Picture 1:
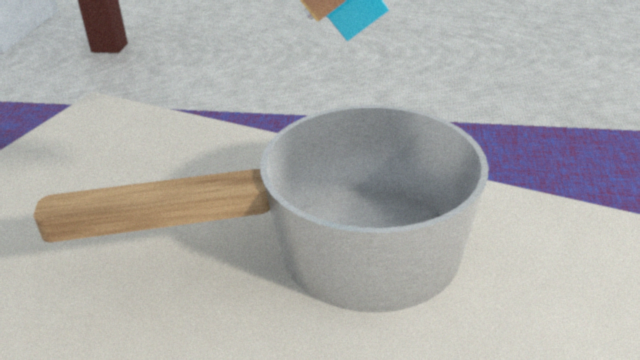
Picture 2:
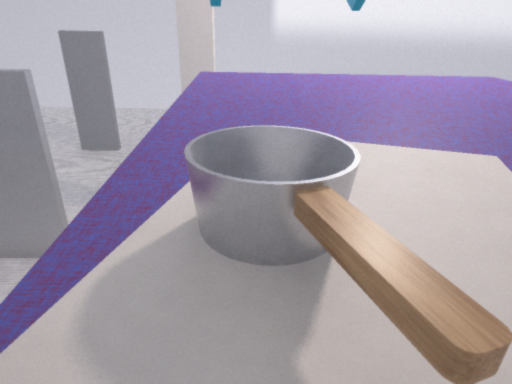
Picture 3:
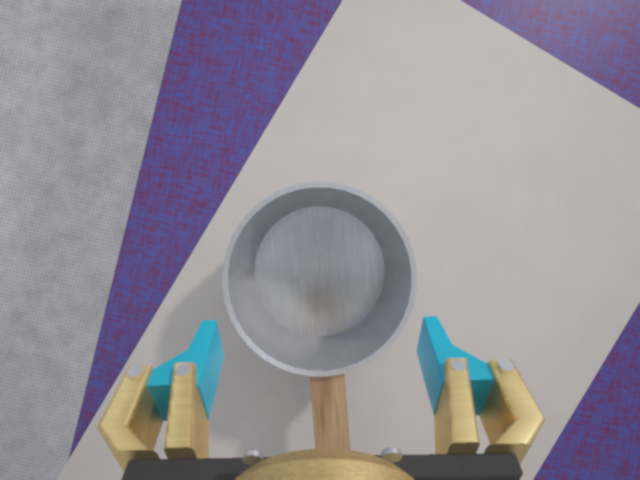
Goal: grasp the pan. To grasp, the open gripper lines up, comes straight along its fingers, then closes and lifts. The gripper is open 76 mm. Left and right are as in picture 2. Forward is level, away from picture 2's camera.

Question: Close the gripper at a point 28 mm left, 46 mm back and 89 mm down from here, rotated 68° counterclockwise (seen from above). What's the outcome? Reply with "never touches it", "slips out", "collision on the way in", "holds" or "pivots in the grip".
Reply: slips out
